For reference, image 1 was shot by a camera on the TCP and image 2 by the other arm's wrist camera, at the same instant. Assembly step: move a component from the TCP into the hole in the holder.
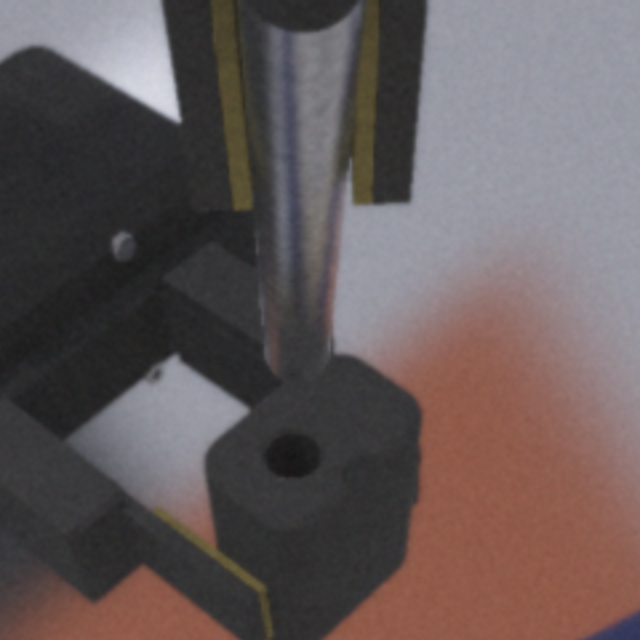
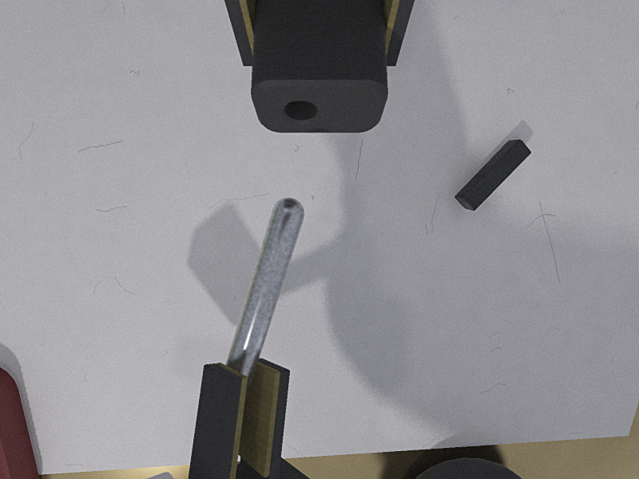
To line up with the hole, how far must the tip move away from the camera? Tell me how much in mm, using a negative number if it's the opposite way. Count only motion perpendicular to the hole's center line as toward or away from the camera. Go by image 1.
4
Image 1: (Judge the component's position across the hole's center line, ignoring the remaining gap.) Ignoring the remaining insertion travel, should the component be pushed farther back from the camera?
Yes.
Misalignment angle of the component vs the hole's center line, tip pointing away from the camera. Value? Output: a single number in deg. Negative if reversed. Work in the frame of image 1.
27.0
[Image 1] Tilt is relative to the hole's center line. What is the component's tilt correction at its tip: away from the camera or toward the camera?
The tip needs 27.0° toward the camera.
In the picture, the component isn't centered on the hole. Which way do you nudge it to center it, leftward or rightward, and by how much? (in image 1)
Leftward, 1 mm
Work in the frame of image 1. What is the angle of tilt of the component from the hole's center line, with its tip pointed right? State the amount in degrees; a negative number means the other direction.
-0.8
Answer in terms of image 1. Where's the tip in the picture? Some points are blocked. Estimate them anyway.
(296, 359)
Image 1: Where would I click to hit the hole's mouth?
(293, 452)
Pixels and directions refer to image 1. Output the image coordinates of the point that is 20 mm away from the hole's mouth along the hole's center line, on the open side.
(289, 351)
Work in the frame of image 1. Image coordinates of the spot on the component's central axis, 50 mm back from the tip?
(299, 160)
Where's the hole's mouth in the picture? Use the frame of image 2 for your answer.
(300, 113)
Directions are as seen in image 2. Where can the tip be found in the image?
(293, 198)
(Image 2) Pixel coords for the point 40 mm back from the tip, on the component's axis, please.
(249, 338)
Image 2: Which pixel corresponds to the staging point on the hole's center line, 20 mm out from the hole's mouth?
(299, 185)
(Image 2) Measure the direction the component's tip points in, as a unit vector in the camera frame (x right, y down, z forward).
[0.31, -0.94, -0.14]
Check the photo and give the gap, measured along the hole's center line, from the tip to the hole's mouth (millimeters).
22 mm
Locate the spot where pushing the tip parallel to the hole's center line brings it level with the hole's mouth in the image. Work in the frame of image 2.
(294, 120)
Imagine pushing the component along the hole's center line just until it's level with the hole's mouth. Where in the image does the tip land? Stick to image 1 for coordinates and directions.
(300, 472)
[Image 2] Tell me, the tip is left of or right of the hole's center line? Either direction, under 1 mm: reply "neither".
left
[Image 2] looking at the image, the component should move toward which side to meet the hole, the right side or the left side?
the right side
